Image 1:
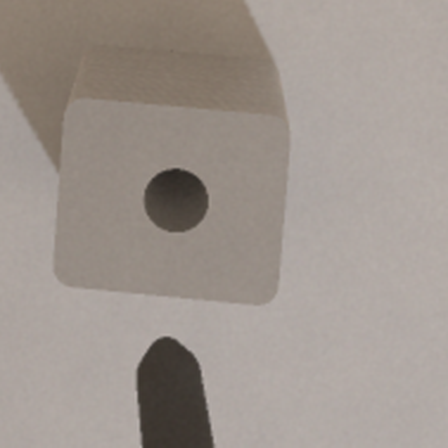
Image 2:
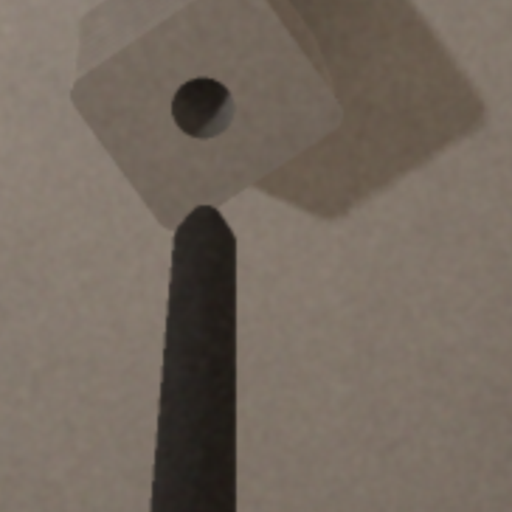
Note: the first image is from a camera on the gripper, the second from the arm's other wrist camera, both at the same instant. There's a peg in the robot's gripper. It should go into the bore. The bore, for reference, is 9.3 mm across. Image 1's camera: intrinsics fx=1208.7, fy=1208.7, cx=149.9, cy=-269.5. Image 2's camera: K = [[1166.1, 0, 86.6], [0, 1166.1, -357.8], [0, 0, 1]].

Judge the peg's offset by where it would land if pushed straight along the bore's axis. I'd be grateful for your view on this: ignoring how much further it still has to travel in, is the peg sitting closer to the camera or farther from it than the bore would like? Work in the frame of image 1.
farther
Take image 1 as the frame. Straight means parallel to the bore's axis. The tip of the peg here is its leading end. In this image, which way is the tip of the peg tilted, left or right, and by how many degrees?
Left, 6 degrees
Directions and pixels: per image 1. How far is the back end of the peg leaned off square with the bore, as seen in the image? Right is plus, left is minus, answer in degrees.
6°
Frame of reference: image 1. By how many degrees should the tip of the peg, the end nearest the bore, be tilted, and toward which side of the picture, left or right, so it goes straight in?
6° to the right
